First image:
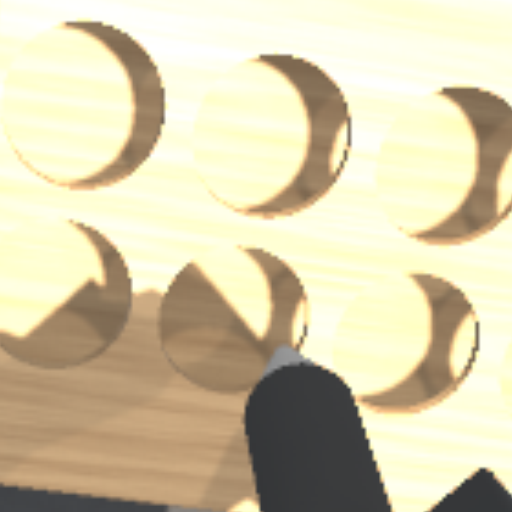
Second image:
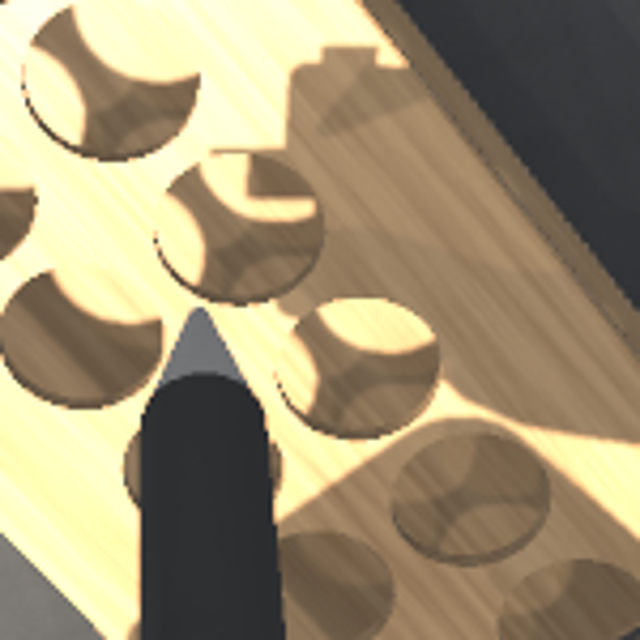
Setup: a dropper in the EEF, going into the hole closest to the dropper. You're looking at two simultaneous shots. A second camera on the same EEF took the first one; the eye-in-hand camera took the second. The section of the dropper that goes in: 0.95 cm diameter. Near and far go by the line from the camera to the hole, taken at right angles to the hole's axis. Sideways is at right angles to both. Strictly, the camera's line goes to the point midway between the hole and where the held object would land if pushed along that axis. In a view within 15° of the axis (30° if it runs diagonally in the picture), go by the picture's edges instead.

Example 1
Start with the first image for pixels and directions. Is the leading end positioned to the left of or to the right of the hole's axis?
Right

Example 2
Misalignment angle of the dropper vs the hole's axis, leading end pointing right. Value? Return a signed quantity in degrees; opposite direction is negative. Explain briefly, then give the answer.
Leading end at [283, 354]
30 mm back along its center line: [316, 478]
If it were straight, that would be at [340, 483]
The difference has a component of 20.0 px left
At about 12.0 px/mm, that's 20.0 / 12.0 = 1.7 mm
Its rear end leans asin(1.7 / 30) = 3° that way, so its leading end points right
So: 3

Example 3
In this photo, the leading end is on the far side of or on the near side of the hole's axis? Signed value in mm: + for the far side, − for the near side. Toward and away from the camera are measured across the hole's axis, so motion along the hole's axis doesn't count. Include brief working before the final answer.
The first image: leading end at [283, 354], hole at [234, 321]
The second image: leading end at [198, 315], hole at [239, 231]
Let g be the gap along the axis, d the offset away from the first image's camera, and s the offset to the right in the first image
s ≈ 3.4 mm
In the first image it looks 4.8 mm out along the axis: 0.37 g + 0.93 d - 0.02 s = 4.8
In the second image it looks 7.4 mm out along the axis: 0.45 g - 0.84 d - 0.3 s = 7.4
Solving: g = 16.3 mm, d = -1.3 mm
So: -1.3
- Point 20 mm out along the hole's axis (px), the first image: [261, 392]
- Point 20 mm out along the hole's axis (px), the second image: [239, 336]
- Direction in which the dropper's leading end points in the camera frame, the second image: [-0.04, -0.49, 0.87]
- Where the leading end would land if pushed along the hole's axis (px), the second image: [201, 231]
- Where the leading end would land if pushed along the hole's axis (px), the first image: [259, 298]

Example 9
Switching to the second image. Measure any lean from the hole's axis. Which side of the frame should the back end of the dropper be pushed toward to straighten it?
Left

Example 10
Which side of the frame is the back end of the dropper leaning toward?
Right
